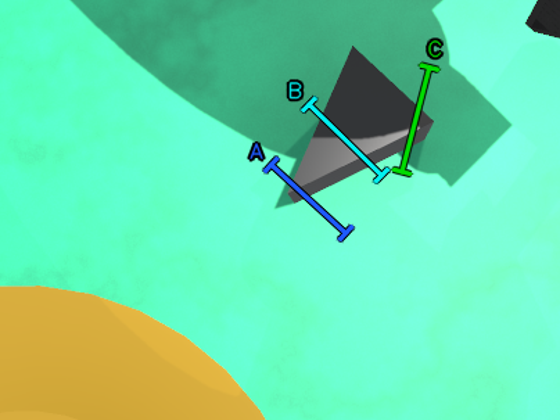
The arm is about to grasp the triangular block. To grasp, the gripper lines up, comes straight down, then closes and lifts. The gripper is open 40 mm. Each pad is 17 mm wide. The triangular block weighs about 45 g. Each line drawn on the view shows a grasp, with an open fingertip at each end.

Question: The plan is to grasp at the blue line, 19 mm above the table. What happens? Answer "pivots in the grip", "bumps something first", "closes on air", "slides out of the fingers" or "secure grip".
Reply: secure grip
